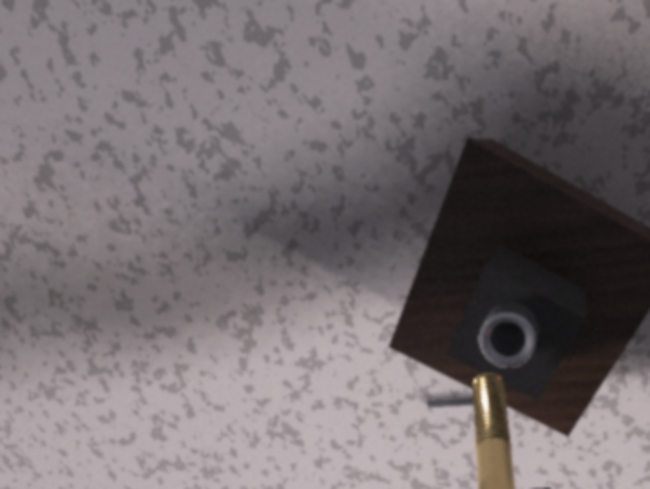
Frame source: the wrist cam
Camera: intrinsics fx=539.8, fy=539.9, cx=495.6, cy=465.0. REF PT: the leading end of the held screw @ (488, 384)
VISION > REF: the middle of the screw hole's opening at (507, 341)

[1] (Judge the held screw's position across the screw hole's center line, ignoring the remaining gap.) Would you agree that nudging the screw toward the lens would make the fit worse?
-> No
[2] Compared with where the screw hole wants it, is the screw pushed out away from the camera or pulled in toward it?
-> Pushed out
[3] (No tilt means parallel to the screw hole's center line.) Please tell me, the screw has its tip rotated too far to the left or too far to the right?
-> Too far to the left.
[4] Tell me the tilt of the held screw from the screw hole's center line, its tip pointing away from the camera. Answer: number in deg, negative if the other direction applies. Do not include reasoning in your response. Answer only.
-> -11.9
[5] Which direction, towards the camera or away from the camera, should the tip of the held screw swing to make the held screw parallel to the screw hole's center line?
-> away
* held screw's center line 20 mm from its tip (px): (492, 429)
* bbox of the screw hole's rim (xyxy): [489, 323, 525, 358]
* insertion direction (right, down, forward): [0.14, -0.51, 0.85]
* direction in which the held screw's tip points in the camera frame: [-0.06, -0.73, 0.68]
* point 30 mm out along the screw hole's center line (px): (493, 378)
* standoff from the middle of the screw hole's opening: 3.9 mm
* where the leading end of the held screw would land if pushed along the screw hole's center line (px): (490, 379)
